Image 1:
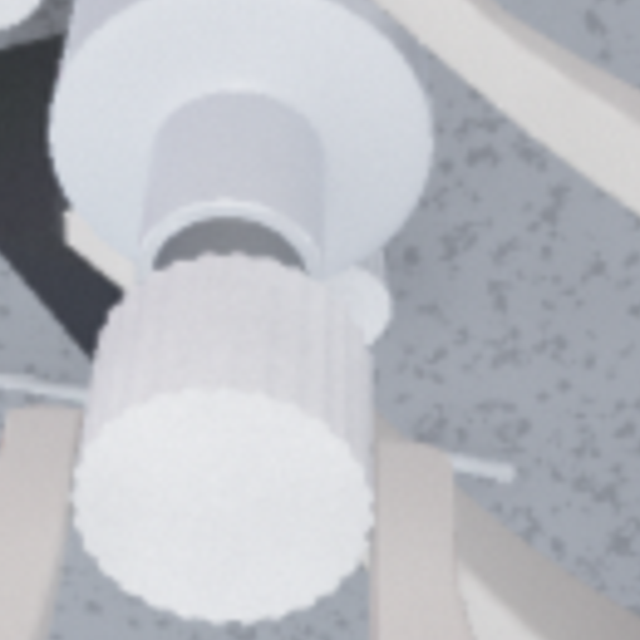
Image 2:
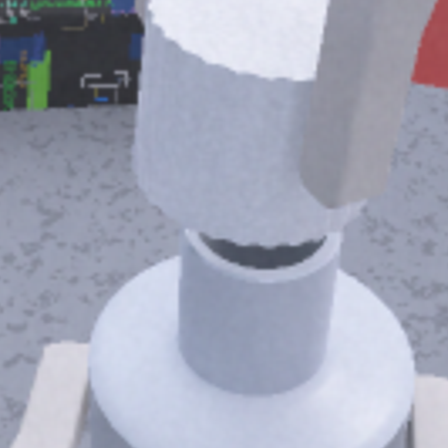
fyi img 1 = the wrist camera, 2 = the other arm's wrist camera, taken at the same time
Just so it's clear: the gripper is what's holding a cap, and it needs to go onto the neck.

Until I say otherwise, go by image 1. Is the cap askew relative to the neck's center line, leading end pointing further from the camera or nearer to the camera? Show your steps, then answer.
Leading end at x=233, y=368
10 mm back along its center line: x=227, y=439
If it were straight, that would be at x=227, y=447
The difference has a component of 7.9 px nearer to the camera
At about 8.62 px/mm, that's 7.9 / 8.62 = 0.9 mm
Its rear end leans asin(0.9 / 10) = 5° that way, so its leading end points further from the camera
Answer: Further
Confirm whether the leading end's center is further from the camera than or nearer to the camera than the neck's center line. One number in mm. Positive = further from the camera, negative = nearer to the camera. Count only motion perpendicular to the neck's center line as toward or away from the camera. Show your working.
Image 1: leading end at x=233, y=368, neck at x=228, y=278
Image 2: leading end at x=250, y=170, neck at x=261, y=223
Let g be the gap along the axis, d the offset away from image 1's camera, and s the offset to the right in image 1
s ≈ 1.0 mm
In image 1 it looks 7.9 mm out along the axis: 0.63 g + 0.77 d = 7.9
In image 2 it looks 5.3 mm out along the axis: 0.75 g - 0.39 d - 0.54 s = 5.3
Solving: g = 9.2 mm, d = 2.7 mm
Answer: 2.7
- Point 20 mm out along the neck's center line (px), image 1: x=217, y=430
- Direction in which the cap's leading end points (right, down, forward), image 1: [0.11, -0.48, 0.87]
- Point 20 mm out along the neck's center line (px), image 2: x=273, y=72
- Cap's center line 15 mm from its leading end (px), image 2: x=269, y=46
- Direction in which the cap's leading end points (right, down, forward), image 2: [-0.08, 0.81, 0.58]
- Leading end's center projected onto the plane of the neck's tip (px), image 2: x=245, y=236
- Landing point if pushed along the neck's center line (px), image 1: x=237, y=301
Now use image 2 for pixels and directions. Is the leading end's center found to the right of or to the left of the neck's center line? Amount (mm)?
Left, 1.6 mm
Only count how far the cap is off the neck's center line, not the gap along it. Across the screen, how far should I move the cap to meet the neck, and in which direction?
1.6 mm to the right
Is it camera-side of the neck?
Yes.
